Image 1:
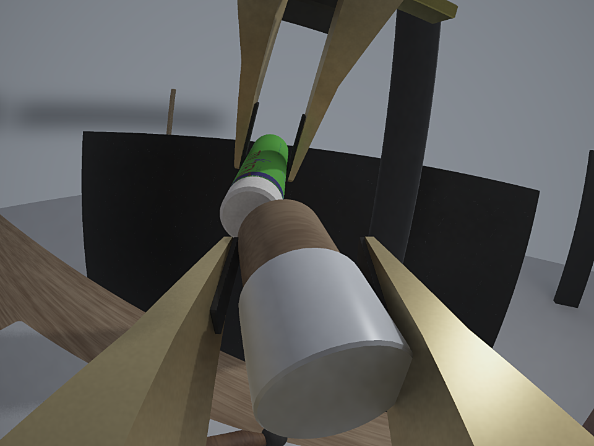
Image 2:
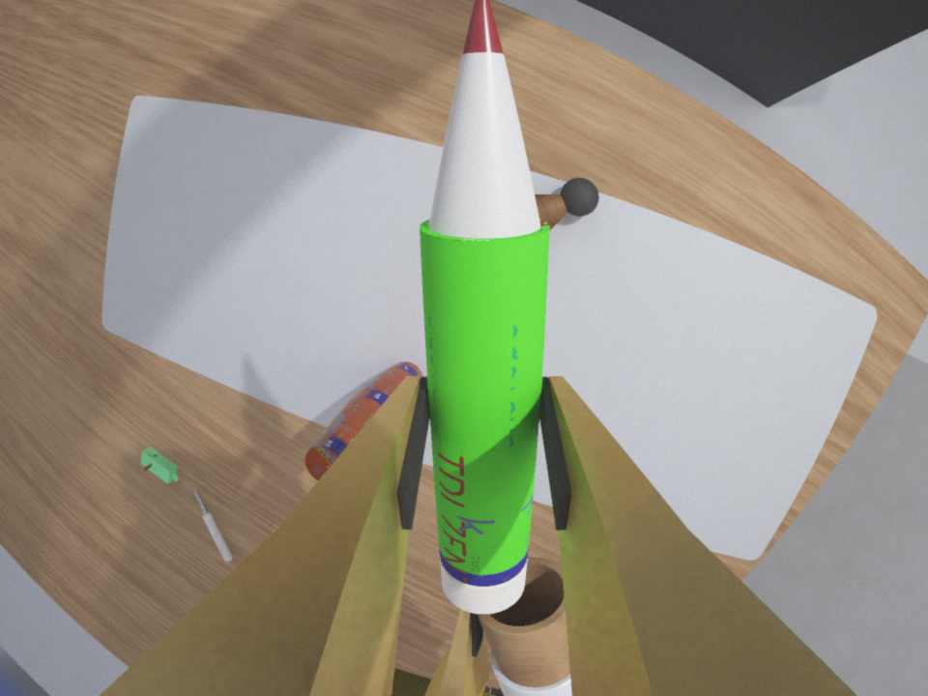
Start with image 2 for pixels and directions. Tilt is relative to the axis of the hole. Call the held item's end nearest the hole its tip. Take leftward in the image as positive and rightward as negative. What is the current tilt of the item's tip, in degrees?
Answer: 11.5°

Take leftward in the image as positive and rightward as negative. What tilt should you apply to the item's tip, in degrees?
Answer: -11.5°

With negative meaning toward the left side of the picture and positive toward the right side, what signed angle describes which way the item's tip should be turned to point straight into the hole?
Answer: +11.5°

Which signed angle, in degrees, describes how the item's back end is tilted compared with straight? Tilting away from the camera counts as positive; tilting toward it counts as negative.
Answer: -4.9°

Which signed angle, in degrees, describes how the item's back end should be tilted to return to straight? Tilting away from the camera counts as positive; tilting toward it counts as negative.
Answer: +4.9°

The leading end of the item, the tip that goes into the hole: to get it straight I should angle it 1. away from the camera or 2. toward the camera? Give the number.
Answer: 2

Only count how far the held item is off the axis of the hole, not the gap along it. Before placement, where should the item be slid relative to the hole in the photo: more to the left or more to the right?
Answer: It should be slid more to the right.

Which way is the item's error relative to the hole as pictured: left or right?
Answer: Left
